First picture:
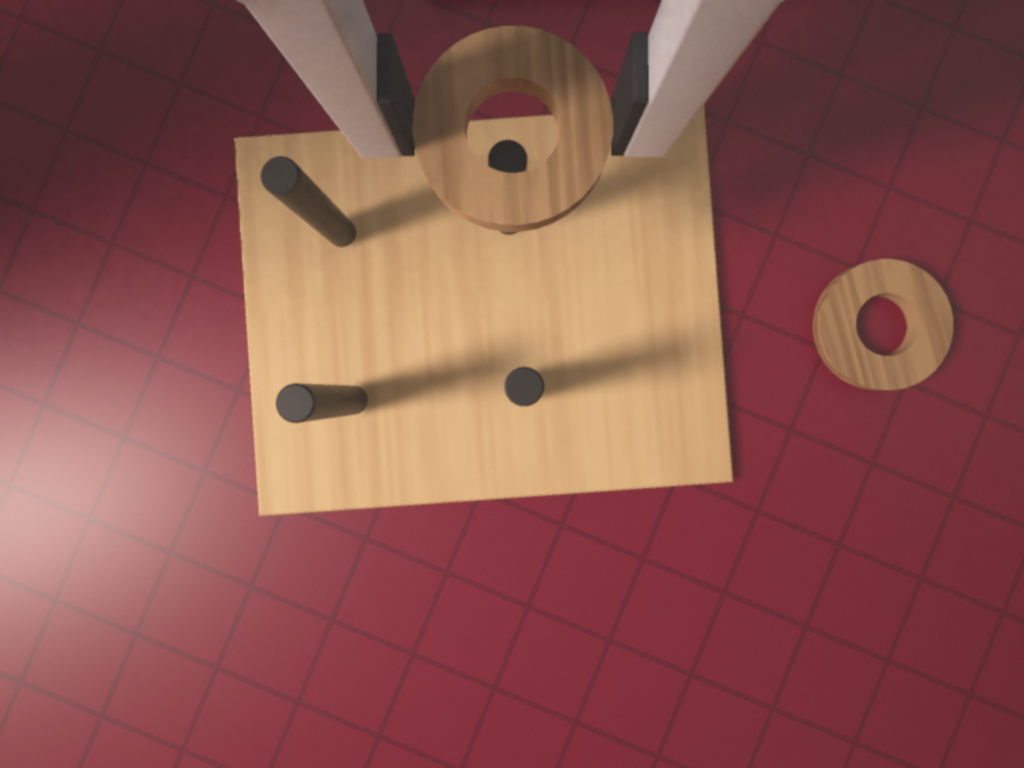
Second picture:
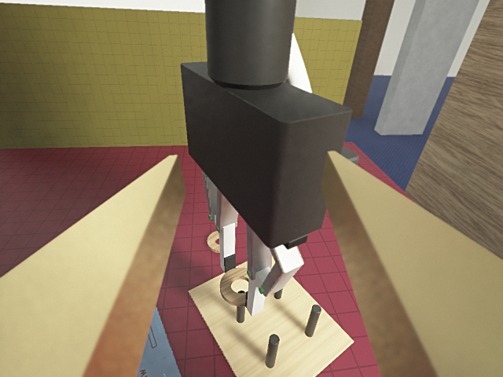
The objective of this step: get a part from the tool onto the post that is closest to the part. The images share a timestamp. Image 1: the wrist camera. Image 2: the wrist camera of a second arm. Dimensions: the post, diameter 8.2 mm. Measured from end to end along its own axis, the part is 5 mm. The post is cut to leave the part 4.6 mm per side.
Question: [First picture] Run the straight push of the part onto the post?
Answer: Yes. It's lined up and straight, so slide it straight on.
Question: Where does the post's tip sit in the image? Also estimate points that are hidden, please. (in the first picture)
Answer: (507, 158)
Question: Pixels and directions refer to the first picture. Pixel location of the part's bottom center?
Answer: (512, 137)
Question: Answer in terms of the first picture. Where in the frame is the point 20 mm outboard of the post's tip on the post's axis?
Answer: (506, 106)
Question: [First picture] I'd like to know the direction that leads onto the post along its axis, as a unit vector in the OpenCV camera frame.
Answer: [0.00, 0.01, 1.00]
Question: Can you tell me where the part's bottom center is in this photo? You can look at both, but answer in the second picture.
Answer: (240, 287)
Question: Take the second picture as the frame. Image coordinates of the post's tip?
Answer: (241, 294)
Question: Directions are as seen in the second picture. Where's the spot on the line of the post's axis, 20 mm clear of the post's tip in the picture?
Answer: (242, 279)
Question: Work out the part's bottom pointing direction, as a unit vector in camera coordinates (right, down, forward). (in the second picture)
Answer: [-0.05, 0.82, 0.57]
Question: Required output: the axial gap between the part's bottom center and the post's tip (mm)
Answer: 8
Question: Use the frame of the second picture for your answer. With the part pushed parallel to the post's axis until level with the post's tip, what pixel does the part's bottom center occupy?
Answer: (240, 293)
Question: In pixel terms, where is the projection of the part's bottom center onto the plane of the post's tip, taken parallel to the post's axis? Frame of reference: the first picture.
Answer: (512, 155)
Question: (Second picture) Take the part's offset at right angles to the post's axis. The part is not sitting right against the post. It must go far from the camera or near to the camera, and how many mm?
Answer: Near to the camera, by 1 mm.
